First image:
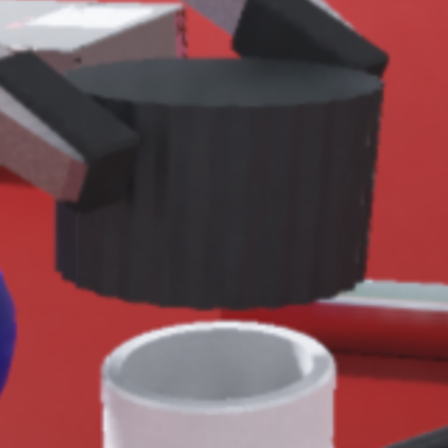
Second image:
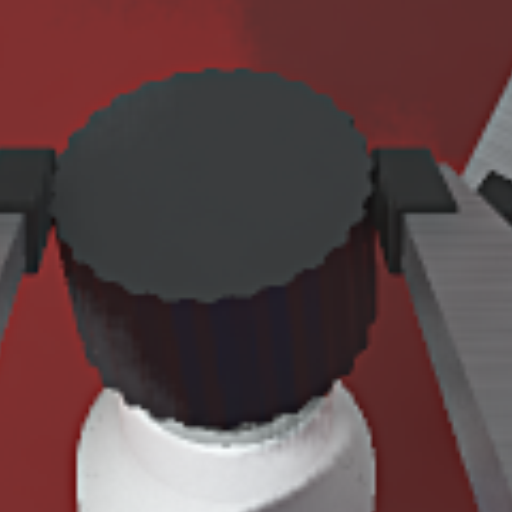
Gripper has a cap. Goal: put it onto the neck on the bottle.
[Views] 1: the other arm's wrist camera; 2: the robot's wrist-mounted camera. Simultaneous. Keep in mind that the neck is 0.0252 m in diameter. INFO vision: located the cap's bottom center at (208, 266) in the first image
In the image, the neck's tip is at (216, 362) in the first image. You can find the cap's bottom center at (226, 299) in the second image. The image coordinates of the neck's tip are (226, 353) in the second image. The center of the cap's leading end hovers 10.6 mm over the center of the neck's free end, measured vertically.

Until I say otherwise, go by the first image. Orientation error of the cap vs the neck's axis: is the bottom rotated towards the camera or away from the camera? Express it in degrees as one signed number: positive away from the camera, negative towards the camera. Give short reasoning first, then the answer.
Bottom at (208, 266)
10 mm back along its center line: (213, 171)
If it were straight, that would be at (207, 173)
The difference has a component of 1.8 px away from the camera
At about 2.66 px/mm, that's 1.8 / 2.66 = 0.7 mm
Its upper end leans asin(0.7 / 10) = 4° that way, so its bottom points towards the camera
Answer: -4
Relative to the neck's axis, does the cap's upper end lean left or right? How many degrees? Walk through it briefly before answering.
Bottom at (208, 266)
10 mm back along its center line: (213, 171)
If it were straight, that would be at (207, 173)
The difference has a component of 6.2 px right
At about 9.78 px/mm, that's 6.2 / 9.78 = 0.6 mm
Its upper end leans asin(0.6 / 10) = 3° that way, so its bottom points left
Answer: 3° right
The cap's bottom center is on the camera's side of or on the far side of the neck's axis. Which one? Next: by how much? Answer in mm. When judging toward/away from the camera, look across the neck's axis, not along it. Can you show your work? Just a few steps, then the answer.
The first image: bottom at (208, 266), neck at (216, 362)
The second image: bottom at (226, 299), neck at (226, 353)
Let g be the gap along the axis, d the offset away from the first image's camera, and s the offset to the right in the first image
s ≈ -0.8 mm
In the first image it looks 10.1 mm out along the axis: 0.93 g + 0.38 d = 10.1
In the second image it looks 5.6 mm out along the axis: 0.61 g - 0.52 d + 0.59 s = 5.6
Solving: g = 10.6 mm, d = 0.7 mm
Answer: 0.7 mm to the far side
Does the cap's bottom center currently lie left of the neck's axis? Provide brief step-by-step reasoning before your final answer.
Bottom at (208, 266), neck at (216, 362)
Gap along the axis ≈ 10.6 mm
Pushed straight on, it lands at (209, 359)
Its miss has a component of 7.0 px left
Scale that way ≈ 9.24 px/mm
Offset = 7.0 / 9.24 = 0.8 mm
Answer: yes
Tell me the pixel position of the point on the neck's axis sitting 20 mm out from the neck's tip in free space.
(214, 180)
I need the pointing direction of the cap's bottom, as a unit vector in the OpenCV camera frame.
[0.01, 0.90, 0.43]
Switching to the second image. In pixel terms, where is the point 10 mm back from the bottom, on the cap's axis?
(218, 236)
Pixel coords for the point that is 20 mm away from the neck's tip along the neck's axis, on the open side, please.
(227, 232)
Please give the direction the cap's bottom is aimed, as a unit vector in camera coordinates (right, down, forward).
[0.09, 0.81, 0.58]
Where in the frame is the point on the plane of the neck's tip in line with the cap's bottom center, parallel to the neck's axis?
(226, 361)
